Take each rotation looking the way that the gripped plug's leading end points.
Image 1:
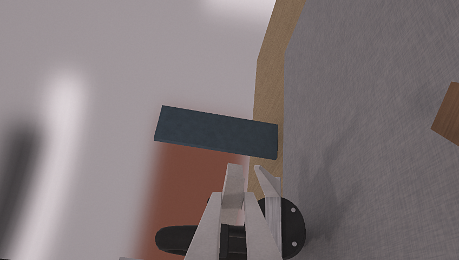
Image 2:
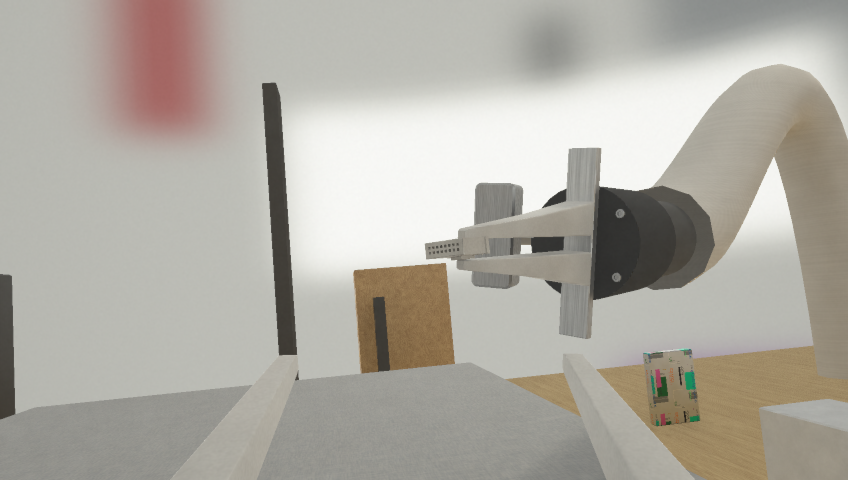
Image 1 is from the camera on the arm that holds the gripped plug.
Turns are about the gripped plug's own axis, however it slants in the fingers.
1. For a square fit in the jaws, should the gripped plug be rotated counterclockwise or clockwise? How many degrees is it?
counterclockwise, 10.7°
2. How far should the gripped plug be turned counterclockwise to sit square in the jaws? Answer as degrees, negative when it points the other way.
10.7
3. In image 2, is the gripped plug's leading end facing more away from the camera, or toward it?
toward
